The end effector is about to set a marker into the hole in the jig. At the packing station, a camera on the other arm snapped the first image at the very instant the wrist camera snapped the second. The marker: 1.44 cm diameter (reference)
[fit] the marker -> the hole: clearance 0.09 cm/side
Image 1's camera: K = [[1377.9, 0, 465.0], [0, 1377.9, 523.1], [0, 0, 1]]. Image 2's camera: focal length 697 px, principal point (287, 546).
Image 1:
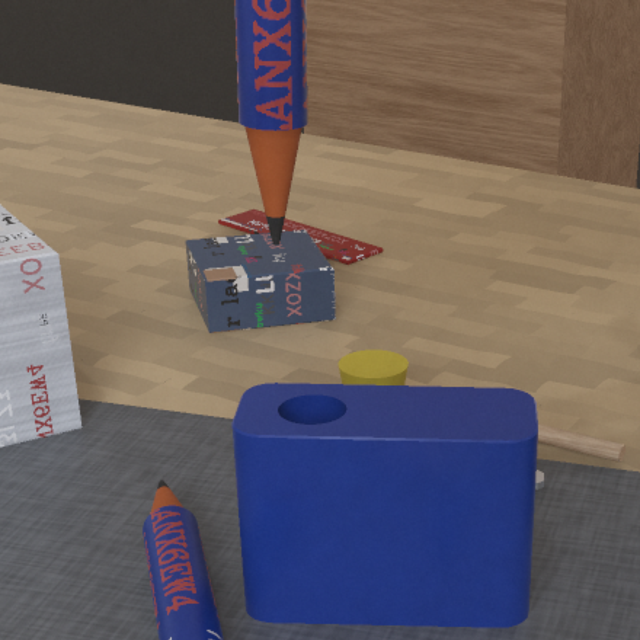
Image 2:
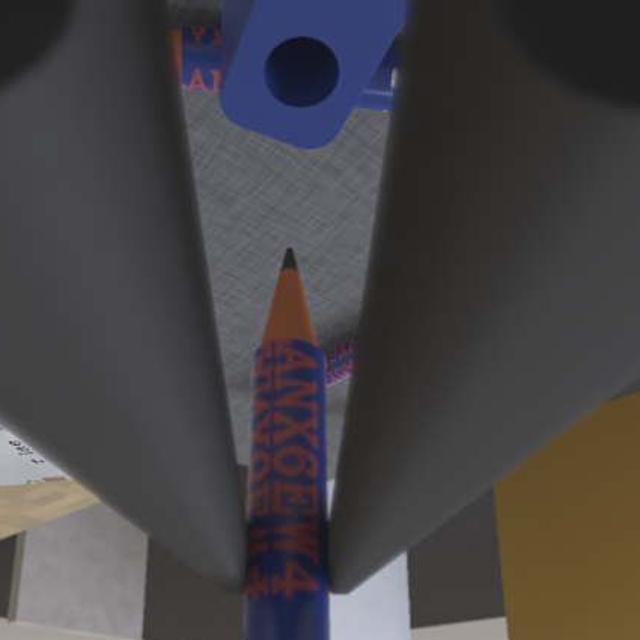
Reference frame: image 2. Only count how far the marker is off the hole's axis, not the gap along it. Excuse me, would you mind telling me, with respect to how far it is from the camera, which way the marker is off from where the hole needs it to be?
Too far from the camera
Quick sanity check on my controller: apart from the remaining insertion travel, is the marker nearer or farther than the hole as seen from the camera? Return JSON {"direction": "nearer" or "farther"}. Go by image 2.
{"direction": "farther"}
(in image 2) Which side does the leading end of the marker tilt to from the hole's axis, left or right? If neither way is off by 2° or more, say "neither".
neither
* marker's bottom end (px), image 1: (276, 243)
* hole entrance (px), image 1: (312, 409)
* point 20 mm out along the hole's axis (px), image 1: (309, 329)
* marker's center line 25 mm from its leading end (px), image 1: (273, 129)
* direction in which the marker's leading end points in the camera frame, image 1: [-0.05, 0.87, 0.49]
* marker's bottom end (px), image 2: (289, 249)
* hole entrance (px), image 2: (301, 73)
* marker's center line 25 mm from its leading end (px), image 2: (288, 354)
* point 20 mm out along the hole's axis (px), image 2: (302, 147)
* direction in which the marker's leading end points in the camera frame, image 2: [0.01, -0.95, 0.32]
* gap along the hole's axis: 40.1 mm
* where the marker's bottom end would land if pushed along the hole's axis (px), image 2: (289, 99)
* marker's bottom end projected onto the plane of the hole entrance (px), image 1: (284, 408)
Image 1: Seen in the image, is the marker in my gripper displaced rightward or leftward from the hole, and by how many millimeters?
Leftward, 6.4 mm
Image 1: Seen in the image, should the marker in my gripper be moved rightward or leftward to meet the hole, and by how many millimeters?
Rightward, 6.4 mm
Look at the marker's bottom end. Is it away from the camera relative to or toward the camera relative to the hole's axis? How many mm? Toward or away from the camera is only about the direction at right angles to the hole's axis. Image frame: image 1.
away, 0.9 mm
